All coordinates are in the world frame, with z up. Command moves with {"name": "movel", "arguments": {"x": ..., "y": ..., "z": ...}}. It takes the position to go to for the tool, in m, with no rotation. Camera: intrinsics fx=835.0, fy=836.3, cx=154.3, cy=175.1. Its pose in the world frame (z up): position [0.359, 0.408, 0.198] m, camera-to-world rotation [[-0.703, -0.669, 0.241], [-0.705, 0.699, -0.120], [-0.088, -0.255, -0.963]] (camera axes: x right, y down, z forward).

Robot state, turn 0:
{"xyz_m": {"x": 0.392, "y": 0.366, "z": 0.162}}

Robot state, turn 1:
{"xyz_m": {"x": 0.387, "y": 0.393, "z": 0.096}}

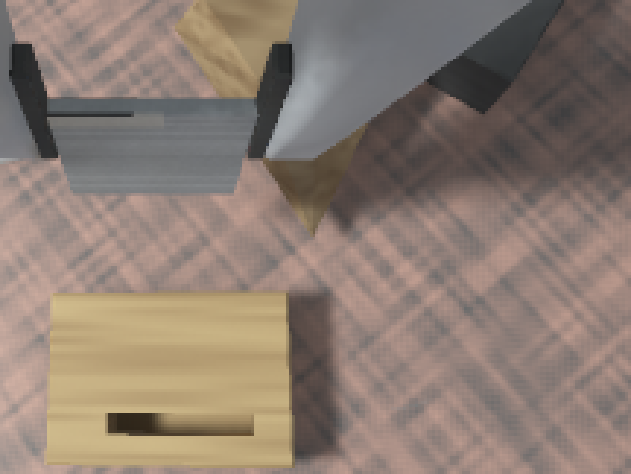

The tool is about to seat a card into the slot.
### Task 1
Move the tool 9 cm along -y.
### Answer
{"name": "movel", "arguments": {"x": 0.387, "y": 0.303, "z": 0.096}}
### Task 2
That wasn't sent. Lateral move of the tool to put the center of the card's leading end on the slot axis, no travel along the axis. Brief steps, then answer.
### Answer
Now at {"x": 0.387, "y": 0.393, "z": 0.096}
Move by {"x": -0.026, "y": 0.023, "z": 0.000}
x: 0.387 - 0.026 = 0.361
y: 0.393 + 0.023 = 0.416
z: 0.096 + 0.000 = 0.096
So: {"name": "movel", "arguments": {"x": 0.361, "y": 0.416, "z": 0.096}}
